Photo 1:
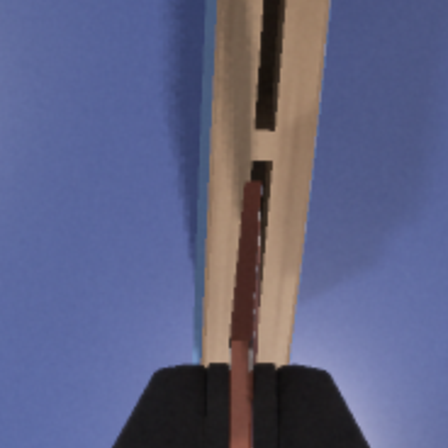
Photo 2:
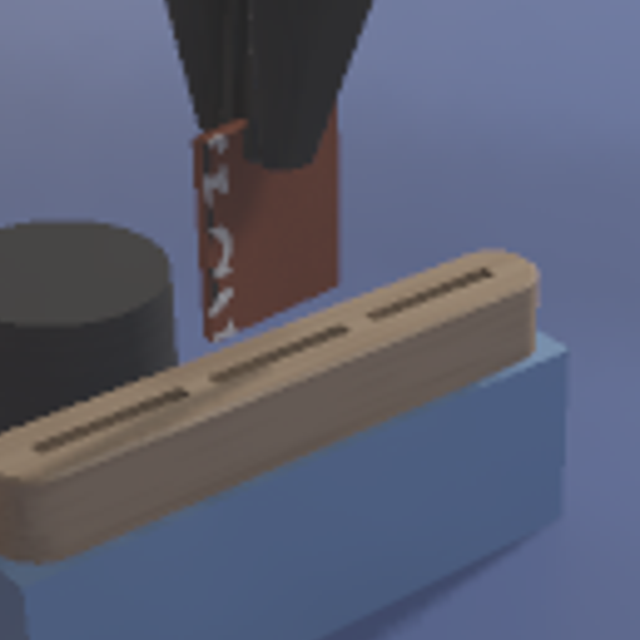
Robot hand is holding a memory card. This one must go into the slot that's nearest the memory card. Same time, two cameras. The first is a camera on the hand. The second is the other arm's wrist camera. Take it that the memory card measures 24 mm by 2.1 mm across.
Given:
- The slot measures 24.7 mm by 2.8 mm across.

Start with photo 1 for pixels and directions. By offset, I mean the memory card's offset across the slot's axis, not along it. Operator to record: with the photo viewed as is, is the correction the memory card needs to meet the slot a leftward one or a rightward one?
Rightward

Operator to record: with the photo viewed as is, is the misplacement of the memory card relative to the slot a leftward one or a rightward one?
Leftward

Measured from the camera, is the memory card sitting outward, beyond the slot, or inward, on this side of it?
Inward

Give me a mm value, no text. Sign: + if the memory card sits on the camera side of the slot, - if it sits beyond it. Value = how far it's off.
1.4

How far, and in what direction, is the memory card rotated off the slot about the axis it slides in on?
3 degrees counterclockwise

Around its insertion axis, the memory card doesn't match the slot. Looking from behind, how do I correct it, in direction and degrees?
Clockwise by 3°

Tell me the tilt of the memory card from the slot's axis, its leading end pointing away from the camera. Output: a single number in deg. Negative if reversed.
2

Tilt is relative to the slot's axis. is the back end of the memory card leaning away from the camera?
no
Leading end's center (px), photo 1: (252, 261)
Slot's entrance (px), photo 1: (256, 238)
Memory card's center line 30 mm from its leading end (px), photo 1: (241, 418)
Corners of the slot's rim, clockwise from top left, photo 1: (252, 160), (272, 161), (259, 307), (241, 306)
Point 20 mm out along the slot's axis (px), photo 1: (258, 327)
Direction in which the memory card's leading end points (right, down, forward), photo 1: [0.05, -0.44, 0.90]
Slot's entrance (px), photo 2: (280, 353)
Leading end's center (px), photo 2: (274, 311)
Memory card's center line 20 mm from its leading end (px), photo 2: (269, 190)
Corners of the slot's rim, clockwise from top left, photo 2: (205, 376), (340, 324), (352, 331), (217, 384)
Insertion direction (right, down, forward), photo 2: [-0.10, 0.80, 0.59]
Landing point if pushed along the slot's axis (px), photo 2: (275, 358)
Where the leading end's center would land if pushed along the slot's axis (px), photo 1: (251, 229)
